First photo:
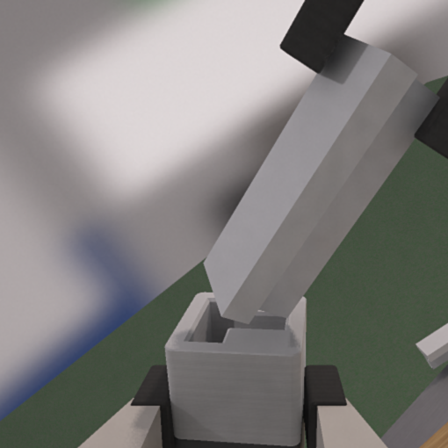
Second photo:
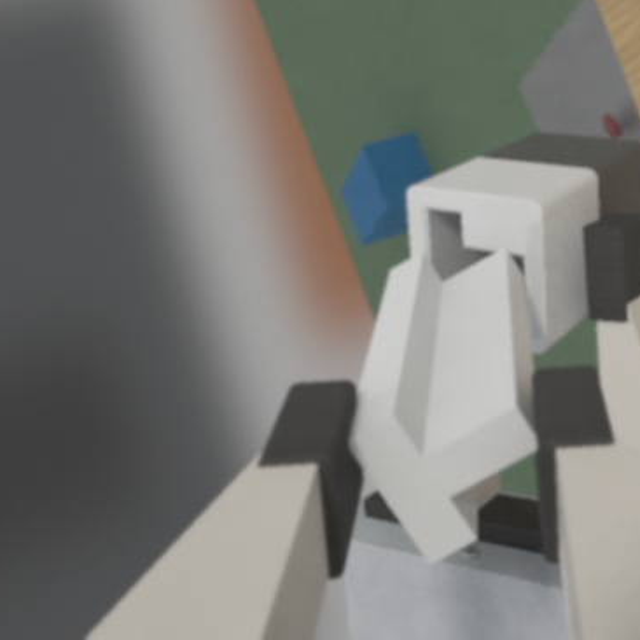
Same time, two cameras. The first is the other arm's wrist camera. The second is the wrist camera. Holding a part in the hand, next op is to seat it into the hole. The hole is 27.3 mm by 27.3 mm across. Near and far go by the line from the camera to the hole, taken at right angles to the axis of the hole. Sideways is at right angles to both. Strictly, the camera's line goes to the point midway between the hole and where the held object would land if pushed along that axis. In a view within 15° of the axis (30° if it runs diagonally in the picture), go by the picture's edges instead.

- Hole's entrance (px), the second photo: (474, 269)
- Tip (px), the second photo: (466, 288)
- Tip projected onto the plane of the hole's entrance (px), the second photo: (484, 276)
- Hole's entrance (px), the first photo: (242, 319)
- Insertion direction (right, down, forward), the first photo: [0.01, 0.94, 0.34]
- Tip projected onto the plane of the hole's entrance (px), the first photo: (249, 322)
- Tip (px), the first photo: (249, 299)
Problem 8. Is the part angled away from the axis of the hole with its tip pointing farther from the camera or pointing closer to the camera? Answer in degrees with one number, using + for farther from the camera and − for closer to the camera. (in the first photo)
+6
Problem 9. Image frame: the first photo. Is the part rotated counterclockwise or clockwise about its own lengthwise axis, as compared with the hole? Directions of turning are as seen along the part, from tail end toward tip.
Counterclockwise
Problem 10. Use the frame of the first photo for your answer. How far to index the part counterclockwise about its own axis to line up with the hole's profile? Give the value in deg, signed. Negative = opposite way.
-27
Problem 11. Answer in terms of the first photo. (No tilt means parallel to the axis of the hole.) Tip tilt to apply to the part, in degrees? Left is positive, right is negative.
-31°
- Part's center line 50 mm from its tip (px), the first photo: (341, 159)
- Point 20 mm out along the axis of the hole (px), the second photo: (427, 298)
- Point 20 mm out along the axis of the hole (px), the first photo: (239, 259)
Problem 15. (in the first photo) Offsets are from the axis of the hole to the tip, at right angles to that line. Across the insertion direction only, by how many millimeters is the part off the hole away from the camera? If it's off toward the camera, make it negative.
-2.1 mm
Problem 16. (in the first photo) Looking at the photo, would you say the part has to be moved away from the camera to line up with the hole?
Yes
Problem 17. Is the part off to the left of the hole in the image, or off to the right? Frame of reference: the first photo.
It's off to the right.
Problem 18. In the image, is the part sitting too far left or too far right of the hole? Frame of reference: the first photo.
Right
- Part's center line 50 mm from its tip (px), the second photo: (462, 387)
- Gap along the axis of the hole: 7.7 mm
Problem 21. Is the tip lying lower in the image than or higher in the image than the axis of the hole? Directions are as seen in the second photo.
Lower
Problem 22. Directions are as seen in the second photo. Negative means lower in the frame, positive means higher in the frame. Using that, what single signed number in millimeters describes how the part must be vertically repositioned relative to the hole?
+2.9 mm
